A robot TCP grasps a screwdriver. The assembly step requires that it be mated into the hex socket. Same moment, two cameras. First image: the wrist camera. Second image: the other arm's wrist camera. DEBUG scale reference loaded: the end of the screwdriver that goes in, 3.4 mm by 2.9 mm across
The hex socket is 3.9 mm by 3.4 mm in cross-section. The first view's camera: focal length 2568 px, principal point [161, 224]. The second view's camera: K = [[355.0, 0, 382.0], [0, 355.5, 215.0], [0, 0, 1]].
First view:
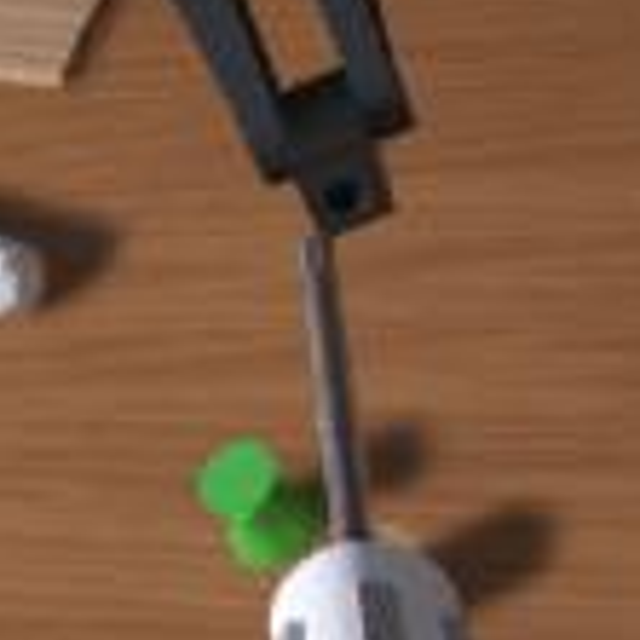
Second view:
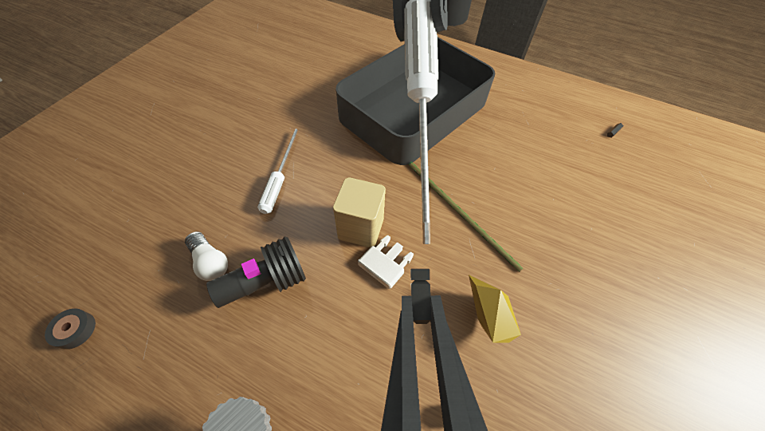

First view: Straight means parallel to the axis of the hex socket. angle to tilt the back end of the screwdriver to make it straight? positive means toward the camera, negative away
-5.5°

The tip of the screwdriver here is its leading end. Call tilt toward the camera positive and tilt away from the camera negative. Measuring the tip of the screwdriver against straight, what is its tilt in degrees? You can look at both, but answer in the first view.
-5.5°

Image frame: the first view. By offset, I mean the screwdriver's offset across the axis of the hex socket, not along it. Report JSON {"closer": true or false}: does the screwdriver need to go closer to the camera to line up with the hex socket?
{"closer": false}

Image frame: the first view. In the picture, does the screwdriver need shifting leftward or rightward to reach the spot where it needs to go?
It needs shifting rightward.

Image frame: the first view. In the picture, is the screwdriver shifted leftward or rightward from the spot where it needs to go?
It's shifted leftward.

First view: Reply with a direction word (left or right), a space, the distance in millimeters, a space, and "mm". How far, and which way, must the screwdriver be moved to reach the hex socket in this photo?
right 3.7 mm
